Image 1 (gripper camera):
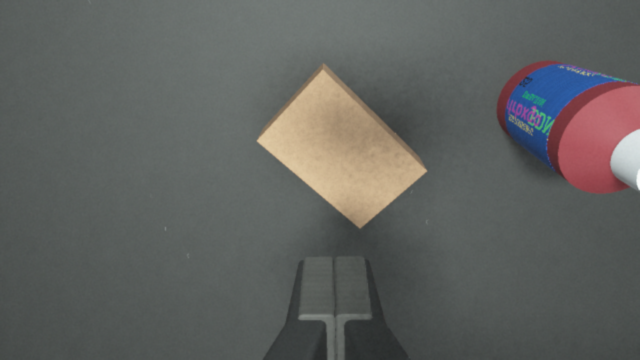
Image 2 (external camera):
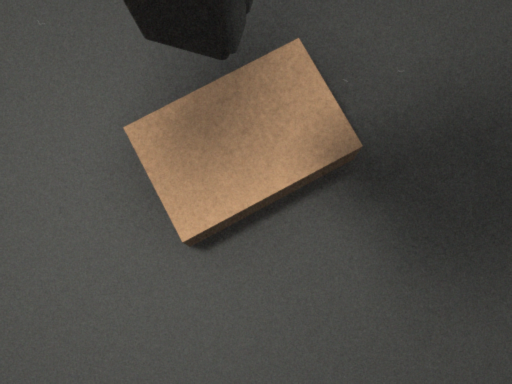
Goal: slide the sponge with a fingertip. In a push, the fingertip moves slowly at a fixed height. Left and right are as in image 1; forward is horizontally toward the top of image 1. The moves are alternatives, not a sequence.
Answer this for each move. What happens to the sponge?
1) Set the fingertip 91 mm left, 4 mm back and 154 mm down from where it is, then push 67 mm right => It slides, and turns clockwise by about 10° (seen from above).
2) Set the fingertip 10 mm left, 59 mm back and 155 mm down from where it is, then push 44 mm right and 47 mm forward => It slides, and turns counterclockwise by about 45° (seen from above).
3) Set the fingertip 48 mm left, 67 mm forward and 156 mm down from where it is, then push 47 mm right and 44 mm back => It slides, and turns clockwise by about 15° (seen from above).
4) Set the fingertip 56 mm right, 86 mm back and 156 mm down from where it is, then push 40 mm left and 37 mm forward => It slides, and turns clockwise by about 15° (seen from above).
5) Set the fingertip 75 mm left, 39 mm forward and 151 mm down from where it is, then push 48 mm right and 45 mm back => It slides, and turns counterclockwise by about 20° (seen from above).
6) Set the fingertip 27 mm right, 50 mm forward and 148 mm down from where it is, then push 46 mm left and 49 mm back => It slides, and turns counterclockwise by about 50° (seen from above).
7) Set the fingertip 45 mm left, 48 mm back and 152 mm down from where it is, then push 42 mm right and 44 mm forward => It slides, and turns clockwise by about 15° (seen from above).
